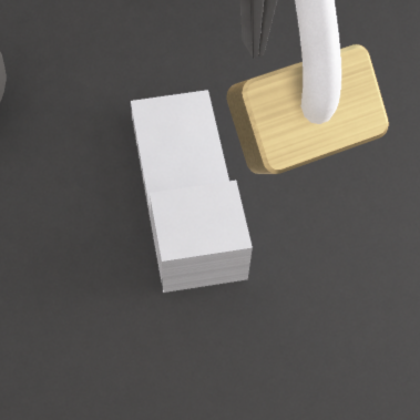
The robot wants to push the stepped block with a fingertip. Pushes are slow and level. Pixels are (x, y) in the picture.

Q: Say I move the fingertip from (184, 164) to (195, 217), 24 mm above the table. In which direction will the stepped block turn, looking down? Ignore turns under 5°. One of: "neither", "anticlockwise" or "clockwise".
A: neither
